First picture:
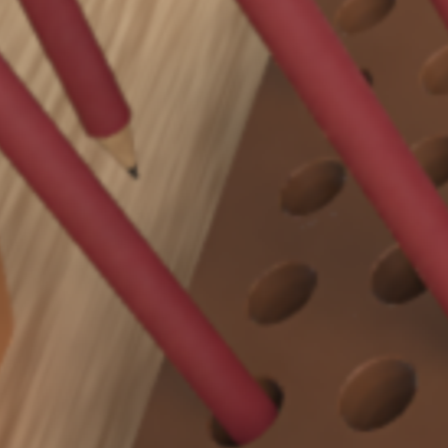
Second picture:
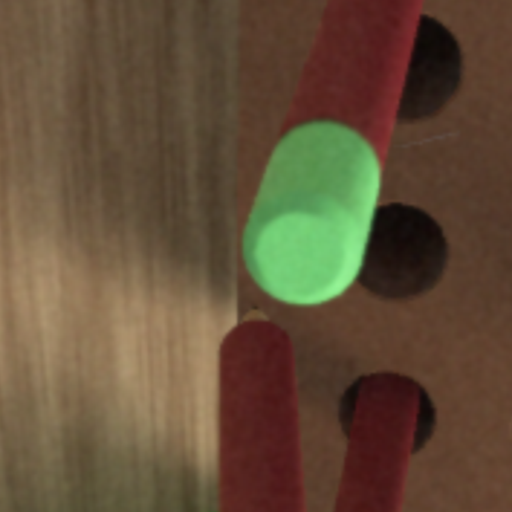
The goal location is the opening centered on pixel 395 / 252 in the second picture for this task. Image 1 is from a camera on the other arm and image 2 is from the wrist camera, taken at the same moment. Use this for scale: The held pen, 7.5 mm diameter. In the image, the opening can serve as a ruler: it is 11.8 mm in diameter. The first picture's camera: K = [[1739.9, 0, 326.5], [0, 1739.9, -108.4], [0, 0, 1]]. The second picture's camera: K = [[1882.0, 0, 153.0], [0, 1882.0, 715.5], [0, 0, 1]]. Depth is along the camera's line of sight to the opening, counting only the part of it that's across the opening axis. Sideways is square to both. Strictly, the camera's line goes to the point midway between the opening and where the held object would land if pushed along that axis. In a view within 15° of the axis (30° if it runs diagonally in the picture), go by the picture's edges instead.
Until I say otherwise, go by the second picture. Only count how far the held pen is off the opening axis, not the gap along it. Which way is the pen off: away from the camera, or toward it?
toward

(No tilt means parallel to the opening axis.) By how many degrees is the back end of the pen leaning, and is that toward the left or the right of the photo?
8.5°, toward the right.

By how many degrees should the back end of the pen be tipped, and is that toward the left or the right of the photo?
8.5°, toward the left.

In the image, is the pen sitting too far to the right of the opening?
No

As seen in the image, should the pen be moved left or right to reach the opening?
Right

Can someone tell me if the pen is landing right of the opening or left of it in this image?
It's landing left of it.

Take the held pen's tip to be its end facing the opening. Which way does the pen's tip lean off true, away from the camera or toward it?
Away
